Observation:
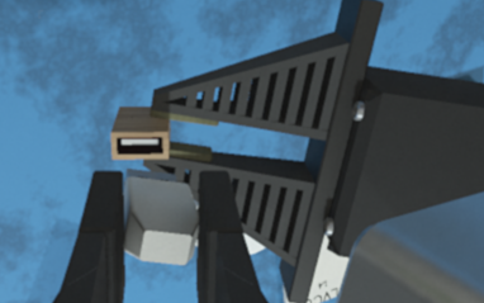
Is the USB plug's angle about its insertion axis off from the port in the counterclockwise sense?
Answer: No.

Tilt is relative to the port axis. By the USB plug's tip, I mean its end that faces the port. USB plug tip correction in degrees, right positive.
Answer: 7.9

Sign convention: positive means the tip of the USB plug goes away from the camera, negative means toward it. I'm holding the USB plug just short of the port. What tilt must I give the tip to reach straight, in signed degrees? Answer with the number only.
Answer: -2.1

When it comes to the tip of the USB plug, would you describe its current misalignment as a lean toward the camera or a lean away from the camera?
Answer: Away

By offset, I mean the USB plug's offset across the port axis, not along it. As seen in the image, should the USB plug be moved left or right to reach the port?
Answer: Left

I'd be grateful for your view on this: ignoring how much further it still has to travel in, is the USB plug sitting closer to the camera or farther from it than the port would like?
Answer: farther

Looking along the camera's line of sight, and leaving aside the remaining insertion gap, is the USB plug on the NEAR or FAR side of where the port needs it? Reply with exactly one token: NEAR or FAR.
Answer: FAR

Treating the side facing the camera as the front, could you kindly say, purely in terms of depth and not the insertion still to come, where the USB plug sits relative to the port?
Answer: Behind it

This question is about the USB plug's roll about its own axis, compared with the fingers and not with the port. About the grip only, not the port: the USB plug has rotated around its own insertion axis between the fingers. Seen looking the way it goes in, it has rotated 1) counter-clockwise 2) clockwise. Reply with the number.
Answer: 2

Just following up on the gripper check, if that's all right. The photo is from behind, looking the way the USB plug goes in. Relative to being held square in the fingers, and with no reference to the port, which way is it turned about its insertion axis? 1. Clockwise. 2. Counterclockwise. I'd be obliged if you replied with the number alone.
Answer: 1
